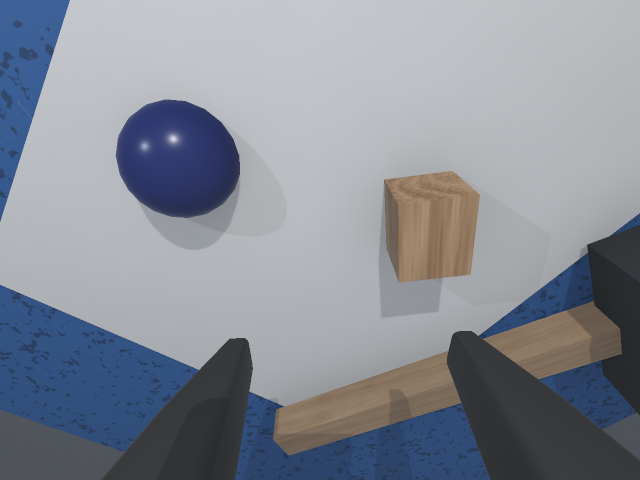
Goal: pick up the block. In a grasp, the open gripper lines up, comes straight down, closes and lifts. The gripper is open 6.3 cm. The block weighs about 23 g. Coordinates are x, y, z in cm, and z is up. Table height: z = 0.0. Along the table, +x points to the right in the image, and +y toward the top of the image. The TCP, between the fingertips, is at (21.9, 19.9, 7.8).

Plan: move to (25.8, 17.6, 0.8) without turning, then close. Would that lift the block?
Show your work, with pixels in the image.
Open fingertips: (349, 279) and (466, 275)
Their height above the table: 0.8 cm
Way in: clear.
Between the pads: nothing. They close 0.6 cm to the side of it.
Answer: No

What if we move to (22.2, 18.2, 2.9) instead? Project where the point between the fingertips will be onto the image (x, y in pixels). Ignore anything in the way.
(345, 293)

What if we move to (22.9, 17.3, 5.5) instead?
(366, 351)

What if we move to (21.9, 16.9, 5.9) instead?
(342, 365)

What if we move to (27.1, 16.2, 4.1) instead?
(448, 341)

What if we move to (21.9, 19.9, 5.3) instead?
(343, 298)
